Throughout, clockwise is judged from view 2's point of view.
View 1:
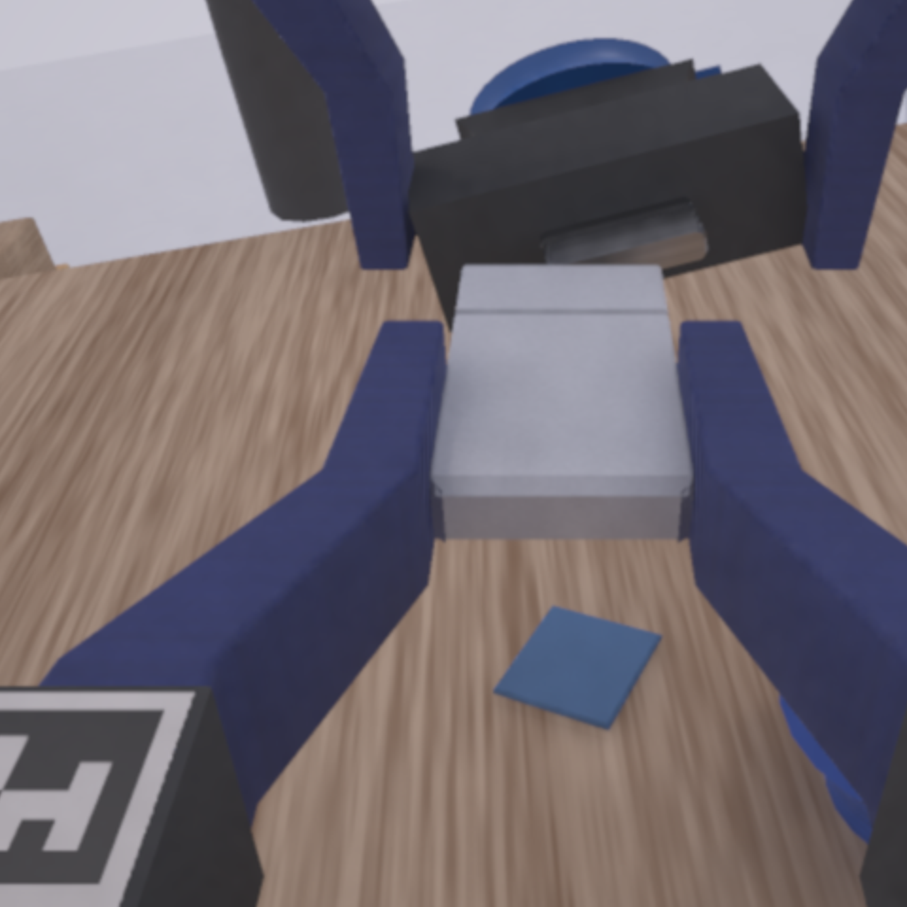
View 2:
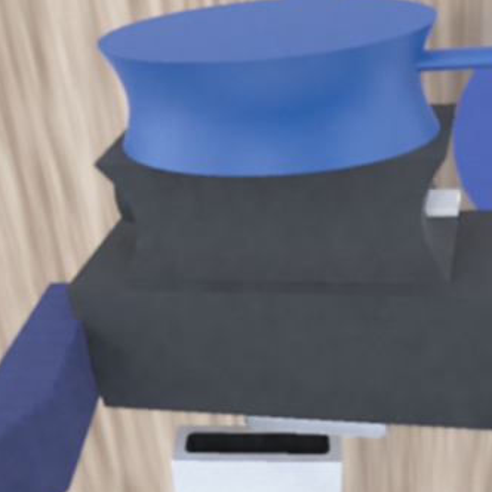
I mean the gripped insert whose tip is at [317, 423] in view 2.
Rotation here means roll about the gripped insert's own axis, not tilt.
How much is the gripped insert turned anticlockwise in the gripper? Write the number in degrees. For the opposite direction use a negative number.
-12
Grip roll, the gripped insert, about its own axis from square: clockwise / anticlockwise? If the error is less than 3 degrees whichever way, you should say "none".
clockwise
